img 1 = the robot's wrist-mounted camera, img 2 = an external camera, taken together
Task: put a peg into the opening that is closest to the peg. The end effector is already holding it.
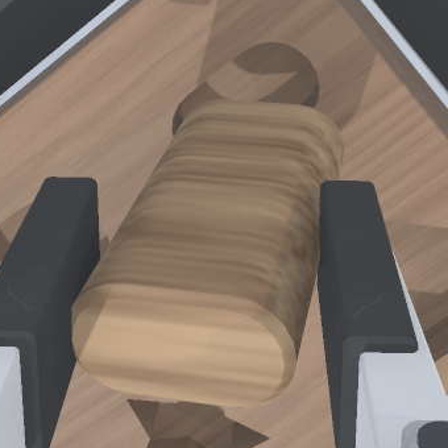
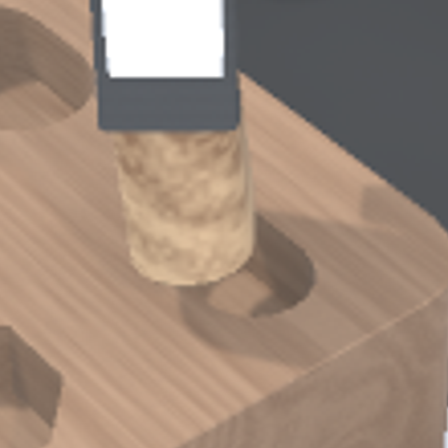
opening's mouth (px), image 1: (244, 108)
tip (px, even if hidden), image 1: (262, 142)
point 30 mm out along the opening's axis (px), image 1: (230, 172)
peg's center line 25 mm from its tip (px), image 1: (231, 217)
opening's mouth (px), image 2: (223, 249)
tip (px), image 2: (194, 229)
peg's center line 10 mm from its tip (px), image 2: (185, 164)
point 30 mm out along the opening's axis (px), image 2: (222, 69)
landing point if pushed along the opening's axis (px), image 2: (195, 266)
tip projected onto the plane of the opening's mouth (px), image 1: (264, 129)
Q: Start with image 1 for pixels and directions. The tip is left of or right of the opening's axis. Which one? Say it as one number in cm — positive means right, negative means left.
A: 0.4
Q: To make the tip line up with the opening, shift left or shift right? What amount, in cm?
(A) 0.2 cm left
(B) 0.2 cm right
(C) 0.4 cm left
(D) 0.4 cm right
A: C
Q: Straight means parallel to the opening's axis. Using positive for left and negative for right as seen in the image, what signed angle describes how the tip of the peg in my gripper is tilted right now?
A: -5.8°
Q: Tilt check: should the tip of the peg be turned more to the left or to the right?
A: left
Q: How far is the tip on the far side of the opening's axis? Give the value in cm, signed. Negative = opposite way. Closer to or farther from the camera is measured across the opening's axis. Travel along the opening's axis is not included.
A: 0.3
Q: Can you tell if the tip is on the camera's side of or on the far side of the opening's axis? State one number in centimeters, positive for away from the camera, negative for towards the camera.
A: 0.3
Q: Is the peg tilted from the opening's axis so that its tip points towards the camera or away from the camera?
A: towards
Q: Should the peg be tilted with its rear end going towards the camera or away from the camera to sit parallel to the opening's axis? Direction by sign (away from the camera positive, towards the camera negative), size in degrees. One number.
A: -7.6
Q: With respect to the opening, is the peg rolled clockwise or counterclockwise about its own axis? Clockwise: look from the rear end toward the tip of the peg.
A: clockwise
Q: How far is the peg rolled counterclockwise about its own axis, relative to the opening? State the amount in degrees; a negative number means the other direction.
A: -39.9
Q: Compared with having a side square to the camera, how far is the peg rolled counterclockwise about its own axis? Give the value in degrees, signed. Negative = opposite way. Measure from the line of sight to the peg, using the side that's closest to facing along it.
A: 19.9
